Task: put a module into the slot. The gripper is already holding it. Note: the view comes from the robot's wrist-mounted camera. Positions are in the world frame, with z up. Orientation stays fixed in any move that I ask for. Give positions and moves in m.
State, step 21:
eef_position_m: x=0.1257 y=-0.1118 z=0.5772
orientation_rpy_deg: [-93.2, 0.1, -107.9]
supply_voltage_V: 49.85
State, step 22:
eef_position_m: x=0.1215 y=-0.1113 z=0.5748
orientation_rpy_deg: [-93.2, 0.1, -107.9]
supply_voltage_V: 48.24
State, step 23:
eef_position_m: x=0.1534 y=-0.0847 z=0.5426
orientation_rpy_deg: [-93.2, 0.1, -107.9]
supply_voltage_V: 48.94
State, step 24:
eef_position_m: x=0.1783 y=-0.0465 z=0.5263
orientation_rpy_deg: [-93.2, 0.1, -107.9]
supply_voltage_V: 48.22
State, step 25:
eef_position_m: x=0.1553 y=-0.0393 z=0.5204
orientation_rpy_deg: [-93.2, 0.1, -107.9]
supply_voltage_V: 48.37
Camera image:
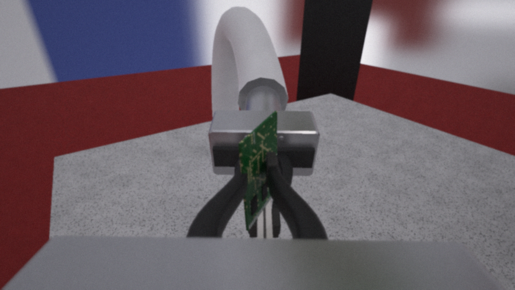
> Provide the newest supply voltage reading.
48.37 V

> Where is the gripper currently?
x=0.1553 y=-0.0393 z=0.5204

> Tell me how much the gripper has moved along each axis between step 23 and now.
x=0.0019 y=0.0454 z=-0.0222
